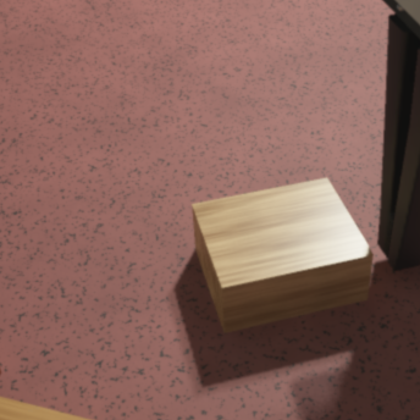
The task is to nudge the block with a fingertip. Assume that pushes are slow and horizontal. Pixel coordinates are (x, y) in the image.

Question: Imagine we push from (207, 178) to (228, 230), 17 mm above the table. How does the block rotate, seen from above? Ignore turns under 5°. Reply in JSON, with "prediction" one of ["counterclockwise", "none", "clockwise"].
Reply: {"prediction": "counterclockwise"}
